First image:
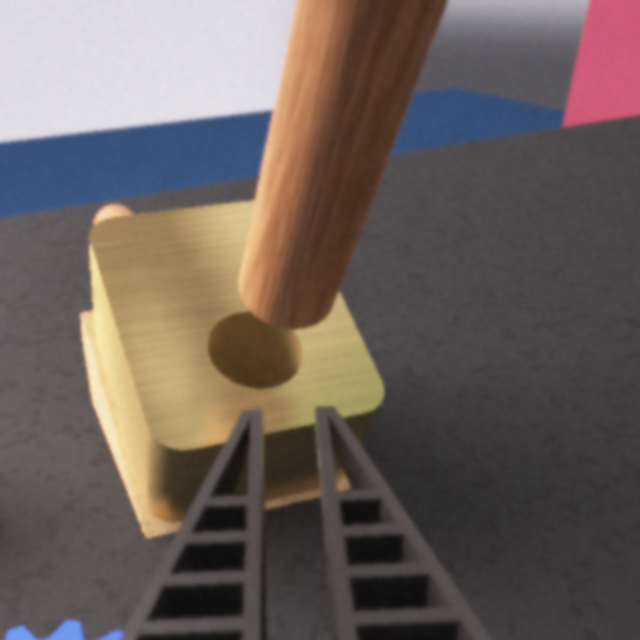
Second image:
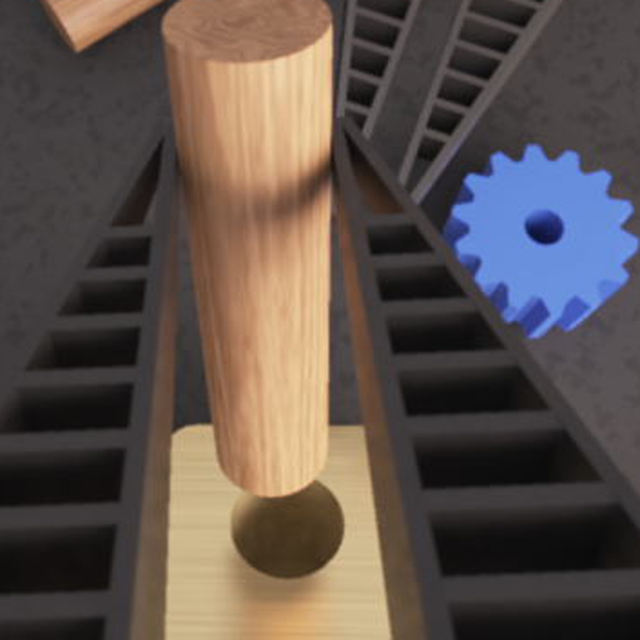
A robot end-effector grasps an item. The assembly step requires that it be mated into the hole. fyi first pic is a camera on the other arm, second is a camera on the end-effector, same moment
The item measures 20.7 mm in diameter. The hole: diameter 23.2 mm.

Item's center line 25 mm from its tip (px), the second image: (266, 359)
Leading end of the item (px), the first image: (287, 290)
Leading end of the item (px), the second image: (271, 446)
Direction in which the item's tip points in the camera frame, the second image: [0.05, 0.77, 0.64]
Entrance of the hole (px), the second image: (287, 522)
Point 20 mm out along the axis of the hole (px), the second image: (285, 467)
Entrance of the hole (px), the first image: (255, 348)
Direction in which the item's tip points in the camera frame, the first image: [-0.19, 0.46, 0.87]
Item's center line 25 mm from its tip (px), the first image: (313, 198)
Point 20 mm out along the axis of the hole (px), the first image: (269, 291)
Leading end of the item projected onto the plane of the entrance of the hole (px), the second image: (274, 510)
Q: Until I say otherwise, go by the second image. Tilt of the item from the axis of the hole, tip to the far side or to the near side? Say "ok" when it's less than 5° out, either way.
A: ok
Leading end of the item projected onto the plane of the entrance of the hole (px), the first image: (270, 356)
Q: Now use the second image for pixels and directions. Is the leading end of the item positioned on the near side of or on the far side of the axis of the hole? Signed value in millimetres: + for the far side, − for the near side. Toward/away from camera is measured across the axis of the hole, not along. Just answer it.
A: 2.8
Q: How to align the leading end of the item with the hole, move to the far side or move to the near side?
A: Near side
